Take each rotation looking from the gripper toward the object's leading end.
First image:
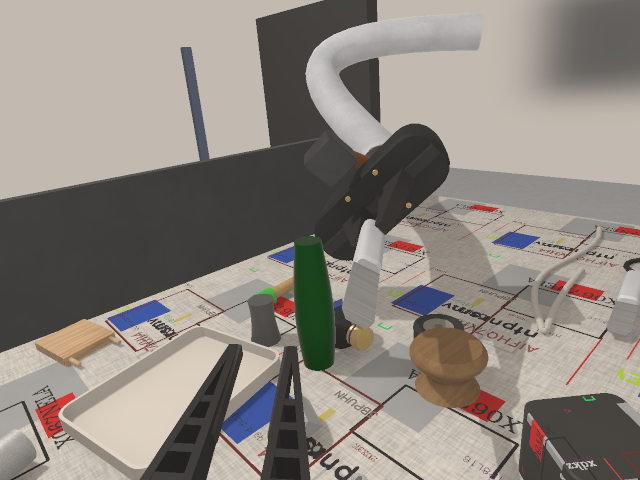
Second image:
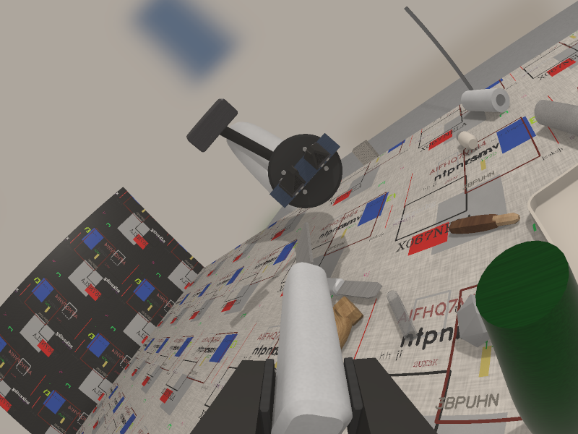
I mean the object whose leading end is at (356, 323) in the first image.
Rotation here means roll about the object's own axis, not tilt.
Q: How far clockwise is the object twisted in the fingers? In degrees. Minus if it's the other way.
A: +18
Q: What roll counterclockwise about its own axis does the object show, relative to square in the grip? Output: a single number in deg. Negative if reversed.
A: -18
